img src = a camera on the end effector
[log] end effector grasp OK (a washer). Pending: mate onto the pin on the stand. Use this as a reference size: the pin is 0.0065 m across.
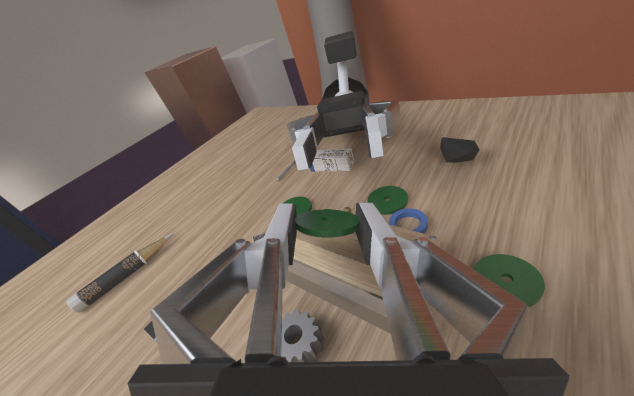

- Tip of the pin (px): (347, 207)
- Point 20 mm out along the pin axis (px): (348, 182)
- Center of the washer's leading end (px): (327, 225)
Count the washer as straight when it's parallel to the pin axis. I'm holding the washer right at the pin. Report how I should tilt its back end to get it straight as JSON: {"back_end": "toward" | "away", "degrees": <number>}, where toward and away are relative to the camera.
{"back_end": "toward", "degrees": 2}
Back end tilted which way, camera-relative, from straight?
Away from the camera.
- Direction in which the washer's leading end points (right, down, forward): [0.01, 0.96, 0.26]
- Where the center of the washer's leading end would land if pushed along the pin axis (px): (327, 227)
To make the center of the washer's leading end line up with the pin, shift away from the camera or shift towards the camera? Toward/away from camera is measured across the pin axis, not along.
Away
